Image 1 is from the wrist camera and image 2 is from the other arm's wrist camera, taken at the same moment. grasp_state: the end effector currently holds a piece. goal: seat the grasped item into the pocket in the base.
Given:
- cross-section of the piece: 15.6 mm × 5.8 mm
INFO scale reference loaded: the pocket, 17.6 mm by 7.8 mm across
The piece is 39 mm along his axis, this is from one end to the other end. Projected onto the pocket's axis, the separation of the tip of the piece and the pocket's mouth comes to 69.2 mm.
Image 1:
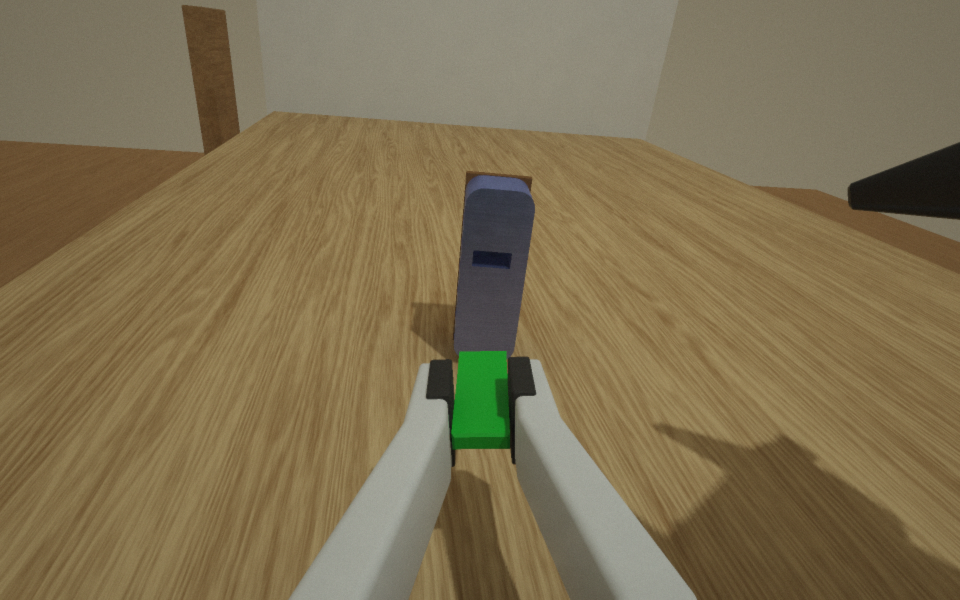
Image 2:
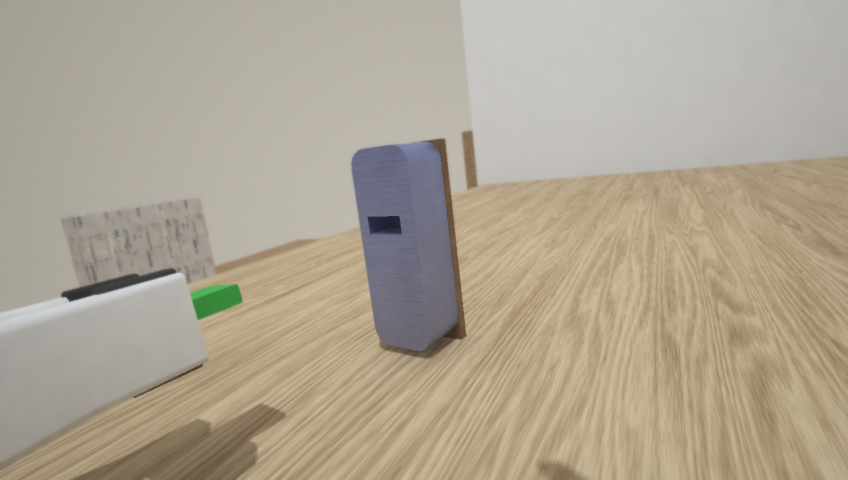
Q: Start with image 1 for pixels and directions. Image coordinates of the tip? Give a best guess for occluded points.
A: [483, 357]
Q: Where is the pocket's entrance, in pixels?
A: [491, 259]
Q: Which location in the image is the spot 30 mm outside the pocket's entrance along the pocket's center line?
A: [494, 288]
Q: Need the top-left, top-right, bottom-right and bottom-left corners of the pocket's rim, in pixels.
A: [473, 250], [512, 253], [510, 269], [471, 266]
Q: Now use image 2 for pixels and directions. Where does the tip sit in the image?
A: [228, 292]
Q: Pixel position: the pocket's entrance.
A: [384, 225]
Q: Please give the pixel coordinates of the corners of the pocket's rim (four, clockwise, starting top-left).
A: [367, 216], [399, 216], [401, 234], [370, 234]
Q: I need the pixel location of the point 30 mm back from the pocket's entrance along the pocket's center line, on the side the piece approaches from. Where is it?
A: [331, 241]
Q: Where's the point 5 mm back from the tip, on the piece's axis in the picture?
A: [213, 298]
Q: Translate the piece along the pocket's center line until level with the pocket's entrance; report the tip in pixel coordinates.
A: [377, 241]
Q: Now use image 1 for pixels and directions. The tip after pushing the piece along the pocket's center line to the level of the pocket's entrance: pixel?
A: [479, 272]
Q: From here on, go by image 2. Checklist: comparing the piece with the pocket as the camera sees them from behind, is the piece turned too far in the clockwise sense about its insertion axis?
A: No
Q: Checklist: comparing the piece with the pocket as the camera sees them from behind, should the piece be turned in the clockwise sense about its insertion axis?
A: Yes
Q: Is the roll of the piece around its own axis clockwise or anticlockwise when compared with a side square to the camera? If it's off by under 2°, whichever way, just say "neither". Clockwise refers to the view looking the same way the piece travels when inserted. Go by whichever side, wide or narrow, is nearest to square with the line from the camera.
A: clockwise
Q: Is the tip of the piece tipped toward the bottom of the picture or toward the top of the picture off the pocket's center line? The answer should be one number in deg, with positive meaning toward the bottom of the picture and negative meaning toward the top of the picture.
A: -1
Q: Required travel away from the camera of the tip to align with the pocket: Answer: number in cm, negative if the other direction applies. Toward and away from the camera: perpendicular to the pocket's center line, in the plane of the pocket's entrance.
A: -0.7
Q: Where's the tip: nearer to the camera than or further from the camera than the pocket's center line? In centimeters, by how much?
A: 0.7 cm further
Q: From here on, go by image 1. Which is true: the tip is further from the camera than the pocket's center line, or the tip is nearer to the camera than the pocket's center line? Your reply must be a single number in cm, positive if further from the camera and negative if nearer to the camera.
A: 0.6
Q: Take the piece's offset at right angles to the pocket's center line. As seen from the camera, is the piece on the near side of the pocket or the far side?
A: far
